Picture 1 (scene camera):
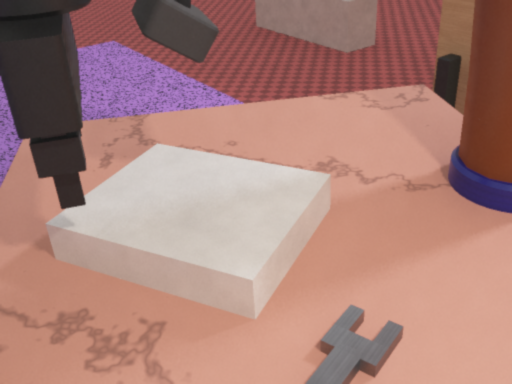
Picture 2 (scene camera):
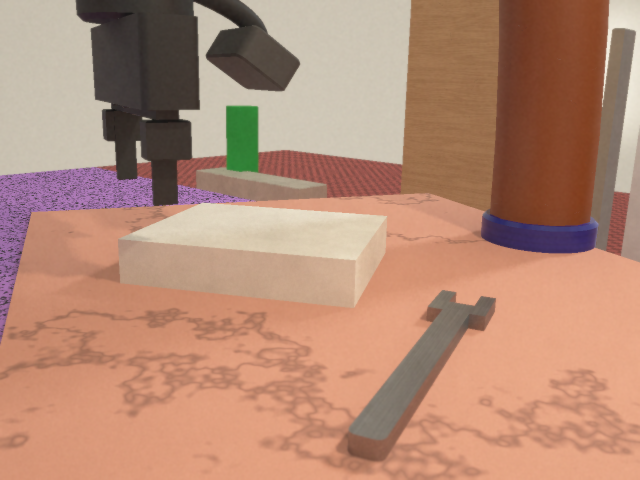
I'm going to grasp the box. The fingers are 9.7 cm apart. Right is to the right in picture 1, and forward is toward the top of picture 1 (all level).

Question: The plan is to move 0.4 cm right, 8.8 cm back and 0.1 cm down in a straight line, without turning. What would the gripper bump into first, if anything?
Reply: Nothing
